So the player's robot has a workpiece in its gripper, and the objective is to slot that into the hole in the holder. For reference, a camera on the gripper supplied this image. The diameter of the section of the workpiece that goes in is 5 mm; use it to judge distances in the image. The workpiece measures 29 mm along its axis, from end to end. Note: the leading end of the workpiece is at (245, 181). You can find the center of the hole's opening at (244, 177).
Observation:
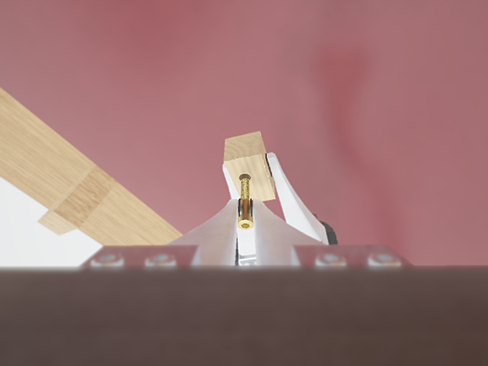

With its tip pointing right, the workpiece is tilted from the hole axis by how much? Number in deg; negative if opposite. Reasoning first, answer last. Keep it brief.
Tip at (245, 181)
20 mm back along its center line: (245, 210)
If it were straight, that would be at (245, 210)
The difference has a component of 0.0 px right
At about 2.04 px/mm, that's 0.0 / 2.04 = 0.0 mm
Its tail end leans asin(0.0 / 20) = 0° that way
Final answer: 0
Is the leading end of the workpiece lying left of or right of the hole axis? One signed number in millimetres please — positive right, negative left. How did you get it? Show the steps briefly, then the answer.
Tip at (245, 181), hole at (244, 177)
Gap along the axis ≈ 2.7 mm
Pushed straight in, it lands at (245, 178)
Its miss has a component of 0.5 px right
Scale that way ≈ 1.83 px/mm
Offset = 0.5 / 1.83 = 0.3 mm
Final answer: 0.3
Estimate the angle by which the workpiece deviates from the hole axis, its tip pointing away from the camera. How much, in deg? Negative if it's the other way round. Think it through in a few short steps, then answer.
If it were straight, the workpiece would be seen about 46° from end-on
It's seen about 45° from end-on
Its tail end leans 46 - 45 = 1° toward the camera, so its tip points away from the camera
Final answer: 1
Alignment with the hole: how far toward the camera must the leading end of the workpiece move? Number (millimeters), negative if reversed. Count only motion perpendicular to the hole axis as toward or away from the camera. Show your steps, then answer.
Tip at (245, 181), hole at (244, 177)
Gap along the axis ≈ 2.7 mm
Pushed straight in, it lands at (245, 178)
Its miss has a component of 0.1 px away from the camera
Scale that way ≈ 1.3 px/mm
Offset = 0.1 / 1.3 = 0.1 mm
Final answer: 0.1
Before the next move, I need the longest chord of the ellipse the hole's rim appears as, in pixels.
12
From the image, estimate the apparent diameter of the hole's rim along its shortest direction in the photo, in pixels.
8
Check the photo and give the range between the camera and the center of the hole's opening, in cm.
15.9 cm
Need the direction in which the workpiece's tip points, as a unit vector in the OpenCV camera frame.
[0.00, -0.72, 0.70]
